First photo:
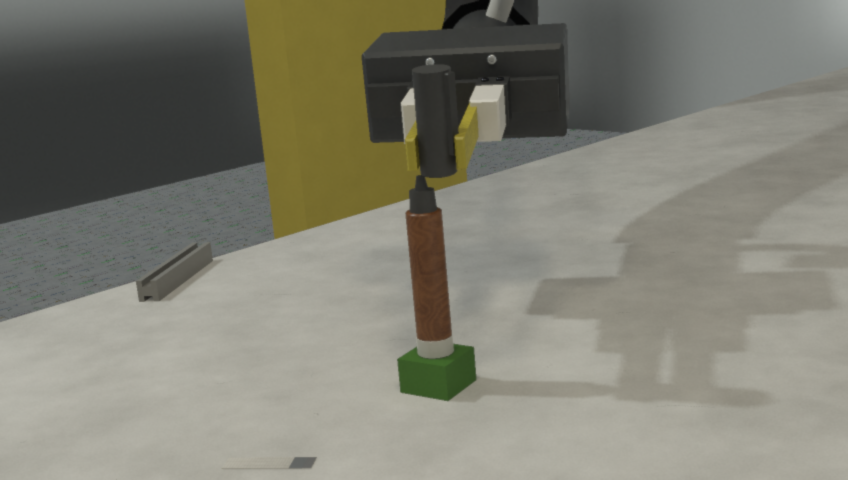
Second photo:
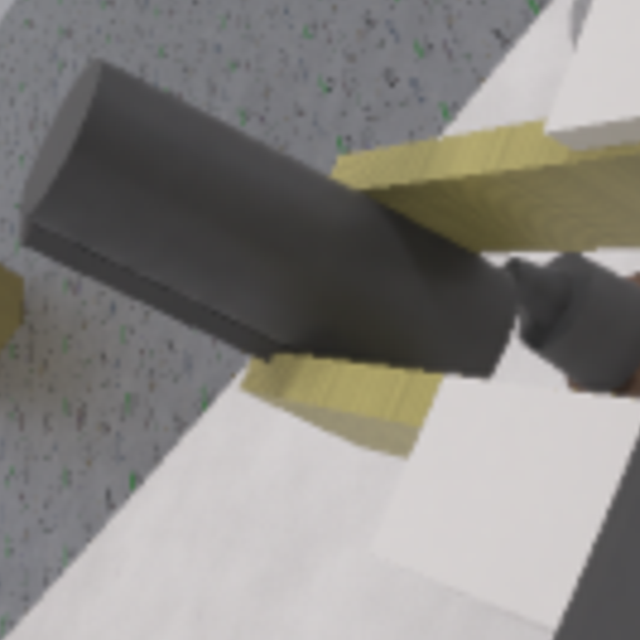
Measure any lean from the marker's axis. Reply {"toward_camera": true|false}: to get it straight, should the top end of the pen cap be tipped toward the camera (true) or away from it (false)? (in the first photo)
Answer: {"toward_camera": false}
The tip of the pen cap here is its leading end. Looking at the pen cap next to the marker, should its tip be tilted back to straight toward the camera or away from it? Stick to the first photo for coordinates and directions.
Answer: Its tip should be tilted back toward the camera.
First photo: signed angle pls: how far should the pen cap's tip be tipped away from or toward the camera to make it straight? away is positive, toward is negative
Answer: -6.7°
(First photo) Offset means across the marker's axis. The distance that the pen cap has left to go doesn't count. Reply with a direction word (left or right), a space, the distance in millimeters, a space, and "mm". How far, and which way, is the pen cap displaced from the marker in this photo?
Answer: right 8.9 mm
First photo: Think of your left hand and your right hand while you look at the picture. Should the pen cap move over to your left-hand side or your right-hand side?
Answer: It should move over to the left-hand side.
